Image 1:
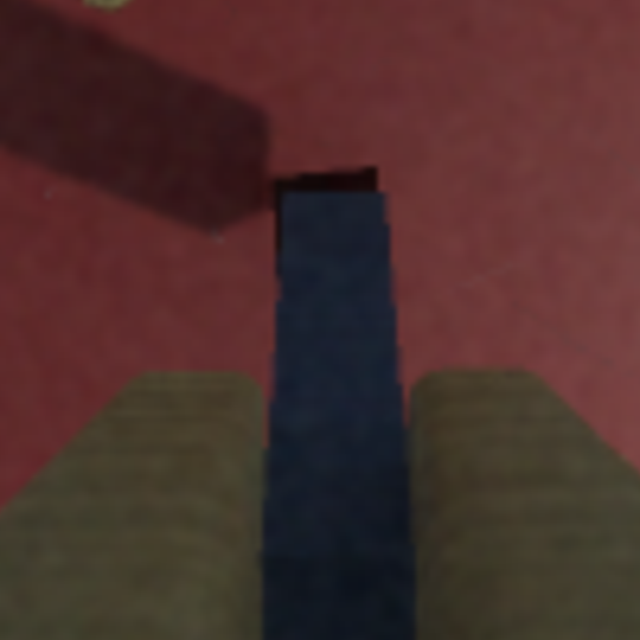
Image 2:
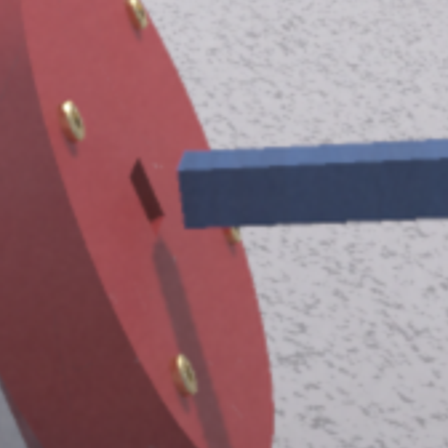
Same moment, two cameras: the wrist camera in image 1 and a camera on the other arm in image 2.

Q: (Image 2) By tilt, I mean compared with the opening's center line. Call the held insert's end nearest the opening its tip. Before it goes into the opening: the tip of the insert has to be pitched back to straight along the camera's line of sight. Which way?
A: Away from the lens

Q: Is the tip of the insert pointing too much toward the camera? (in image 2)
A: Yes

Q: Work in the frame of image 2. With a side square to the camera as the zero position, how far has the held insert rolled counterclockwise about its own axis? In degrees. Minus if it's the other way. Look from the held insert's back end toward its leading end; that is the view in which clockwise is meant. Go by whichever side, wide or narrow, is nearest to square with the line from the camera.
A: 18

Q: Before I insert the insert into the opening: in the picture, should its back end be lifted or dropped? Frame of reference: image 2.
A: Lifted

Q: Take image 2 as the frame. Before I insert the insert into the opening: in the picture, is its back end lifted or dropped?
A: Dropped

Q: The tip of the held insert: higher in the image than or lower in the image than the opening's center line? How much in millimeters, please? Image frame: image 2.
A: lower, 1 mm
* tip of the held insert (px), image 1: (335,239)
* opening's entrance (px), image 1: (325,222)
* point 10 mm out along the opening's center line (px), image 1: (364,268)
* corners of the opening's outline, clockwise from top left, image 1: (272,176), (376,166), (376,266), (274,278)
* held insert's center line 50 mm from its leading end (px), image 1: (338,590)
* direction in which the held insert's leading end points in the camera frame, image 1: [-0.03, -0.43, 0.90]
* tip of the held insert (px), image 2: (184,190)
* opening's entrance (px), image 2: (147,196)
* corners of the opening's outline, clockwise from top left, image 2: (138,156), (164,215), (155,237), (128,176)
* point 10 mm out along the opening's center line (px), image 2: (221,170)
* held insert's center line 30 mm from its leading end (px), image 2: (434,178)
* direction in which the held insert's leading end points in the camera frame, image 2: [-0.94, 0.09, 0.32]
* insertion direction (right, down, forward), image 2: [-0.86, 0.37, 0.35]
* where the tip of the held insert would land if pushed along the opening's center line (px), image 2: (148,202)
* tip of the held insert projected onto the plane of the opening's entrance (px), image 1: (317,218)

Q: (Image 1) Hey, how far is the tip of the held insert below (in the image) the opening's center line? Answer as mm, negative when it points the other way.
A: 0
